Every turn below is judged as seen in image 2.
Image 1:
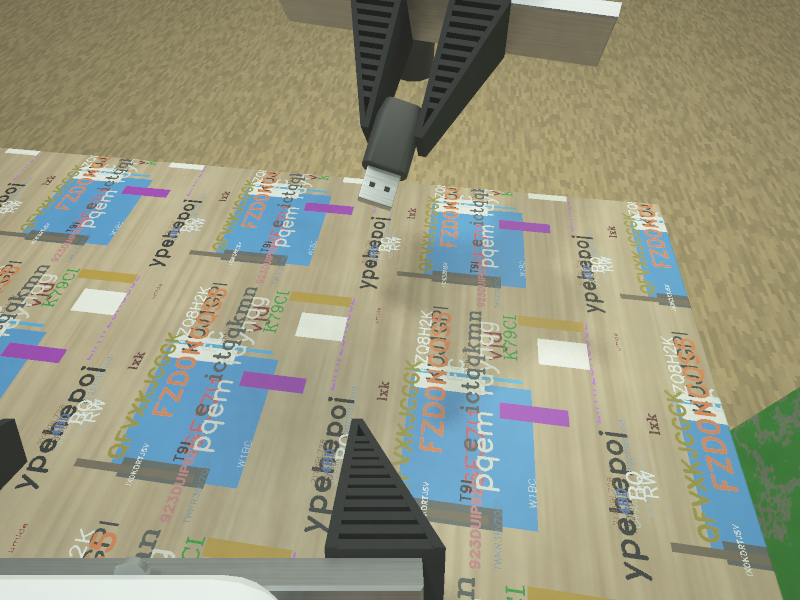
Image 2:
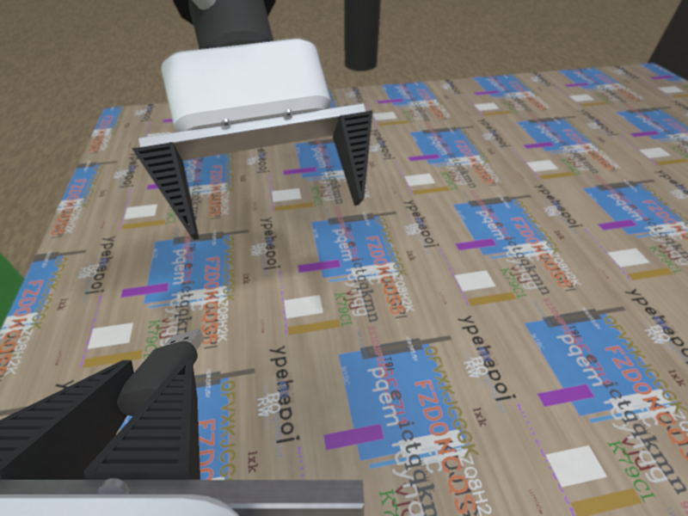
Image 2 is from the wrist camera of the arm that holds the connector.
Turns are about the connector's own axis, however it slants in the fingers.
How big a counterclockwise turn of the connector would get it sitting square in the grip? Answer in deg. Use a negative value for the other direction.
-17
